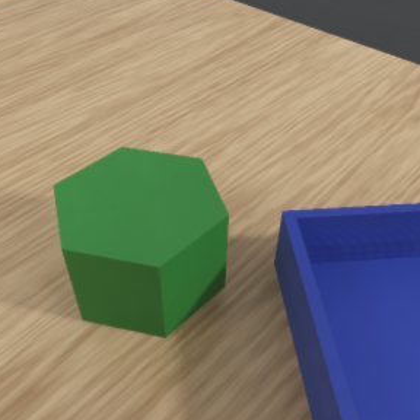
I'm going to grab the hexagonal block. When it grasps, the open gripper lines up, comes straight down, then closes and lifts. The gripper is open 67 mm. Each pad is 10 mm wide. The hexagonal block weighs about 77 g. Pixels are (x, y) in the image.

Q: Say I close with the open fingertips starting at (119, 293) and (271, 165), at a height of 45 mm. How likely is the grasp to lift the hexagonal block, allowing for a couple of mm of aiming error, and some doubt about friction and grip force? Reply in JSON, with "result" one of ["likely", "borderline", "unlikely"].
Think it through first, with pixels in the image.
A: Way in: clear.
Between the pads: nothing. They close 8 mm short of it.
Answer: {"result": "unlikely"}
